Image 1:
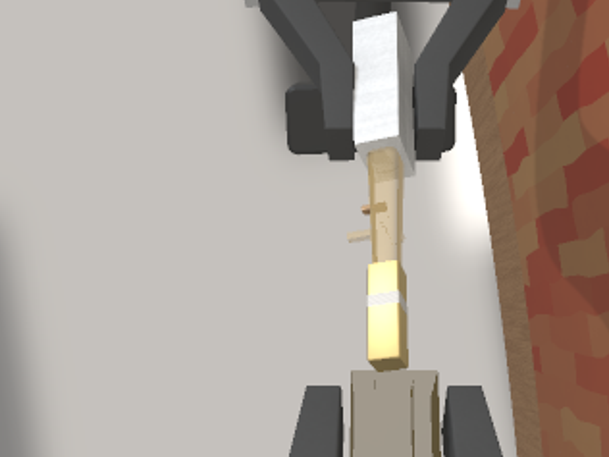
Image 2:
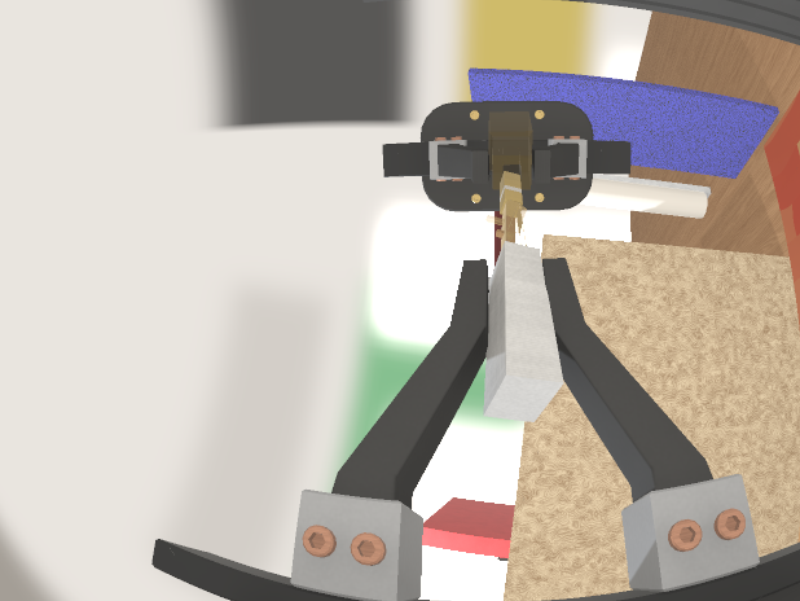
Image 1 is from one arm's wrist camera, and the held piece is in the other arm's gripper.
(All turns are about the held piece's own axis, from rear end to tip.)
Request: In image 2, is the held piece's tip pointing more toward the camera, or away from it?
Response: Away
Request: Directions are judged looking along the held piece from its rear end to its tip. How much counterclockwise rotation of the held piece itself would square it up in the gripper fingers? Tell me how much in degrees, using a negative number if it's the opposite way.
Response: 17.4
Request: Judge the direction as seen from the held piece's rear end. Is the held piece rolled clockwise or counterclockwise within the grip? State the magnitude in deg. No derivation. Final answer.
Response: Clockwise, 17.4°
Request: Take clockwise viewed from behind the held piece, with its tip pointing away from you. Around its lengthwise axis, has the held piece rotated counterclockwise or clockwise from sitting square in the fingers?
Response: Clockwise
